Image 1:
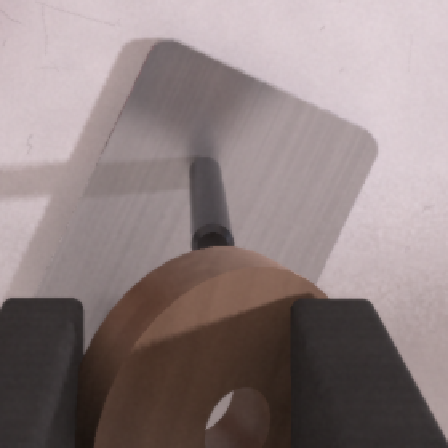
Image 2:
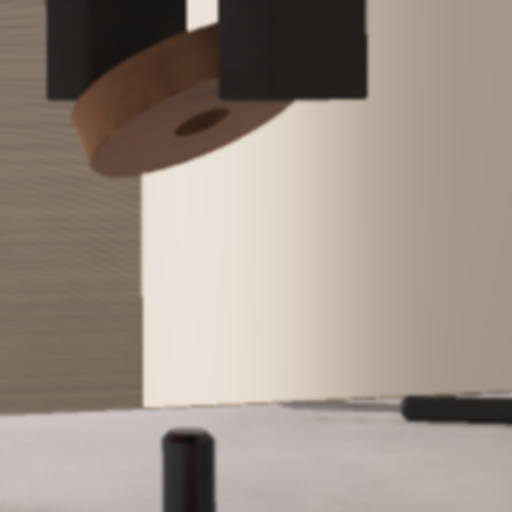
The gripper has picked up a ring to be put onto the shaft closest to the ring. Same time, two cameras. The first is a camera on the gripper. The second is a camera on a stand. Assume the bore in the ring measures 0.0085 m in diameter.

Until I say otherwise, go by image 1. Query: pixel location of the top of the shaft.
(212, 247)

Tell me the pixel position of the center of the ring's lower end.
(202, 394)

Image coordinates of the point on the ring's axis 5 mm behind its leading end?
(225, 416)

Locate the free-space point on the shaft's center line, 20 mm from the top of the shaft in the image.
(218, 299)

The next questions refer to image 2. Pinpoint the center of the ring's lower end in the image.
(201, 122)

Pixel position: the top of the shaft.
(188, 430)

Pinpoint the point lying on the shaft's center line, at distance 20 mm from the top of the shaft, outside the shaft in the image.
(186, 289)

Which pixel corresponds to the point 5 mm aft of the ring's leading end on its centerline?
(187, 92)

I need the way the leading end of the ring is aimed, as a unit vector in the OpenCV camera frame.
[0.36, 0.84, -0.40]

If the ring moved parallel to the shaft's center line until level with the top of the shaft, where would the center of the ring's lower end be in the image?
(205, 433)

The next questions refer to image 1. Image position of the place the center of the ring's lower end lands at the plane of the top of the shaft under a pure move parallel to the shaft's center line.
(196, 248)

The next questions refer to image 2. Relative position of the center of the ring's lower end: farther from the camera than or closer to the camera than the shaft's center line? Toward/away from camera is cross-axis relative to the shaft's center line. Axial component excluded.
Closer

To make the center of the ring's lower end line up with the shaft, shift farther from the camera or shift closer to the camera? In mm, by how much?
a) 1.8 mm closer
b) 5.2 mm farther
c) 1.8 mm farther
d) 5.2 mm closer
c

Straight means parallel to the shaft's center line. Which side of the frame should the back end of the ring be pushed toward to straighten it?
Right

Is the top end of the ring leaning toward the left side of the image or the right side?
Left side

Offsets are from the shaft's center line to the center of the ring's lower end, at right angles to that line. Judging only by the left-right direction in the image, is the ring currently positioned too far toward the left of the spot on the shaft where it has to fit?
No

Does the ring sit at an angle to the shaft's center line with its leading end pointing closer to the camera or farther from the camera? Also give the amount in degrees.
Closer, 19 deg

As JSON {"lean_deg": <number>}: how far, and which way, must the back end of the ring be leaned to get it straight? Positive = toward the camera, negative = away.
{"lean_deg": 19}

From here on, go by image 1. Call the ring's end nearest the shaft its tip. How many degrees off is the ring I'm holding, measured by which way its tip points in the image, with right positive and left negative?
-29°
